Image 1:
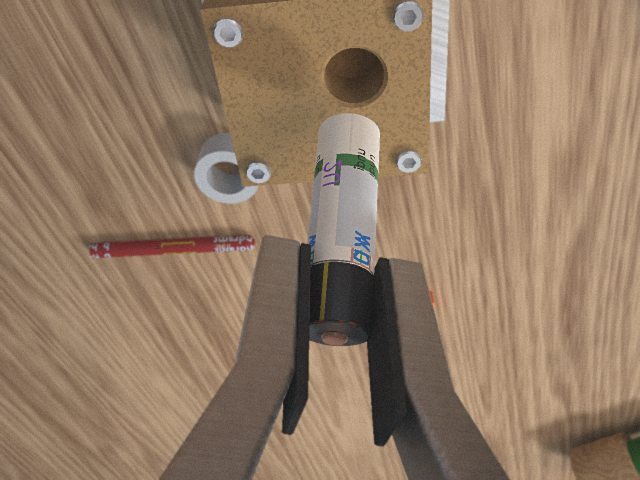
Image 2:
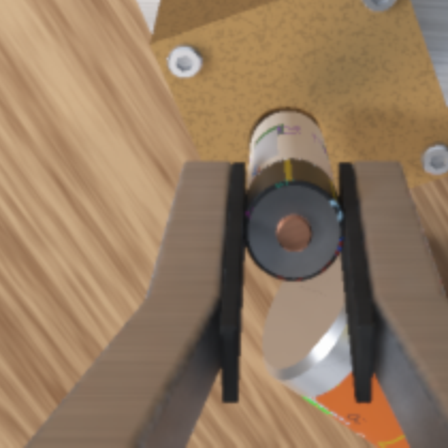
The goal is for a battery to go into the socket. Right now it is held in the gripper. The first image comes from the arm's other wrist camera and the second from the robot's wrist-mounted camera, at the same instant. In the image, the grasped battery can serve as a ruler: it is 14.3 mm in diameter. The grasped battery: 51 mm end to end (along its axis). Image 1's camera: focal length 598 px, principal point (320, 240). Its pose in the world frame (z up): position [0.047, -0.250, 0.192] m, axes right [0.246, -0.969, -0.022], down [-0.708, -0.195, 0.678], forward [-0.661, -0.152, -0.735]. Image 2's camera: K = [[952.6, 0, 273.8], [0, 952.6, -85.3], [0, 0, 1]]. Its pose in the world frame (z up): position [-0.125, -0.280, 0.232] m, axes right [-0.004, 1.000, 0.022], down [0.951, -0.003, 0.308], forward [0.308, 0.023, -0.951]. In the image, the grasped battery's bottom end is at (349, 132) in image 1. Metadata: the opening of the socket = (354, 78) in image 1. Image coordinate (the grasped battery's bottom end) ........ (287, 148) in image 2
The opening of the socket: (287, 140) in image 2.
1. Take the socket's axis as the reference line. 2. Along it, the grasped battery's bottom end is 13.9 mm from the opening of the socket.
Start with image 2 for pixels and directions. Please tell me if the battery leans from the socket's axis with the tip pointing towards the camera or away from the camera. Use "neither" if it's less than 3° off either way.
away
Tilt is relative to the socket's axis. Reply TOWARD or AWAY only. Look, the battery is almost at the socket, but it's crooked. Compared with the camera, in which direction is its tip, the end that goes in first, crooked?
AWAY
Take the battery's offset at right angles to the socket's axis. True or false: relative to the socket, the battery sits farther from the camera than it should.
False
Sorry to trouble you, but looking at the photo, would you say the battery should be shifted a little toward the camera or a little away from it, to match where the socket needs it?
away
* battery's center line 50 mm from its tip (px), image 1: (334, 335)
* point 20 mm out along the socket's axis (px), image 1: (356, 121)
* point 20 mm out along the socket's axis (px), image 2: (291, 197)
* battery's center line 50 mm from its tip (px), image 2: (294, 231)
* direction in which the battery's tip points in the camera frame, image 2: [0.00, 0.01, 1.00]
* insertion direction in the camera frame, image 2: [-0.02, -0.31, 0.95]
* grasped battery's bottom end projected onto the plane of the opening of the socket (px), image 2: (285, 111)
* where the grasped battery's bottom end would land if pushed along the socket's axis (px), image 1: (348, 102)
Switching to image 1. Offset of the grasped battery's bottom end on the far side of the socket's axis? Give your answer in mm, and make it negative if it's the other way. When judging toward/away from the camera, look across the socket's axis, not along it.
+6.6
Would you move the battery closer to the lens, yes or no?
Yes
